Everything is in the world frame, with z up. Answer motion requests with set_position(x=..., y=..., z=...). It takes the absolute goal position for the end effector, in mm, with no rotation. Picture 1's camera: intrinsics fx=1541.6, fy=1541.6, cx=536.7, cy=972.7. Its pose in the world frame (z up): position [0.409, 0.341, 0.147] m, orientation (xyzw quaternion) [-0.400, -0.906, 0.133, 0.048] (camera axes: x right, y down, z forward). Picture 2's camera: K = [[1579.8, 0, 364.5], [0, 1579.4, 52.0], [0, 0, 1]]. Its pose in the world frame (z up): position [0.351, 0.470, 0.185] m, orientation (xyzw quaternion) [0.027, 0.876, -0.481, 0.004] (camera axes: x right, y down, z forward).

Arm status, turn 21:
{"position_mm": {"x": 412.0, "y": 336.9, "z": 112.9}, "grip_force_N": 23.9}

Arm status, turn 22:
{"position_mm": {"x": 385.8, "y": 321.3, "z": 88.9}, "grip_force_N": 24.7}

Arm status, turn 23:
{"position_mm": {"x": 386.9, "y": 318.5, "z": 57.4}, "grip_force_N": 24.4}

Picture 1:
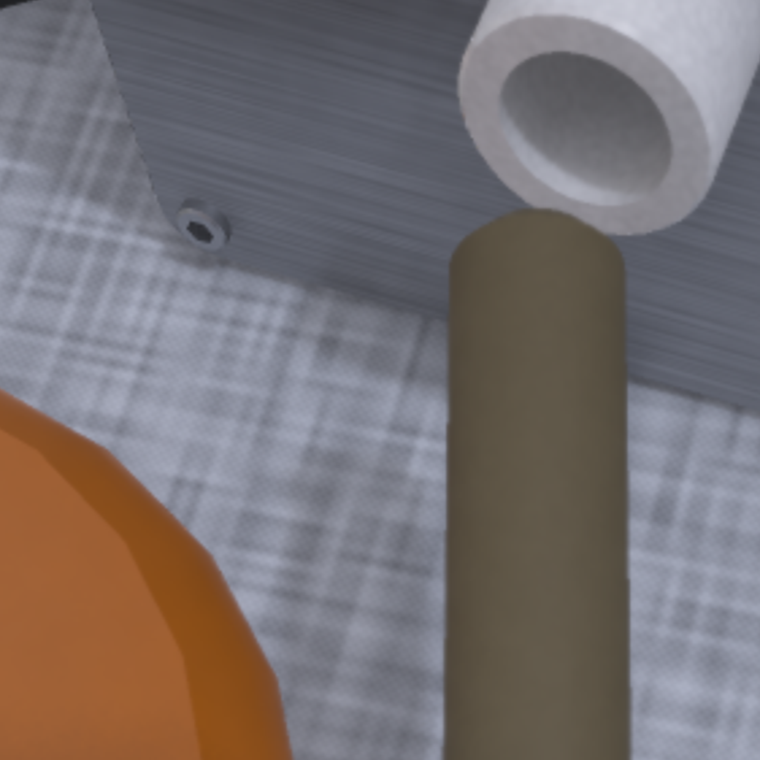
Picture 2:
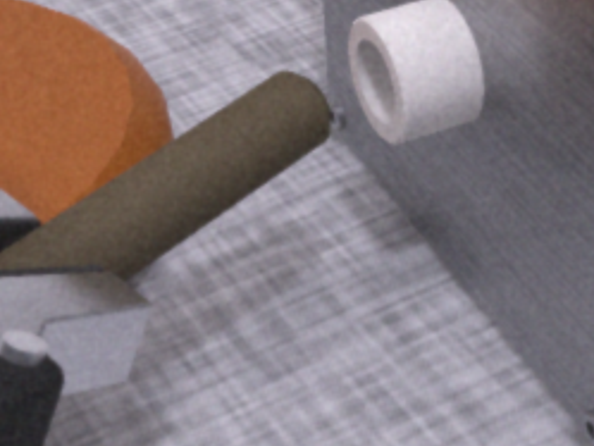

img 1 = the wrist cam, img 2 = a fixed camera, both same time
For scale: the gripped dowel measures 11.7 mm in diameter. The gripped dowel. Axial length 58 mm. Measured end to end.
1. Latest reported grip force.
24.4 N
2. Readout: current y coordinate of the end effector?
318.5 mm
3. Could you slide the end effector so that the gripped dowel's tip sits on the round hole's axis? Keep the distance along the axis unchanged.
set_position(x=386.9, y=318.4, z=57.4)
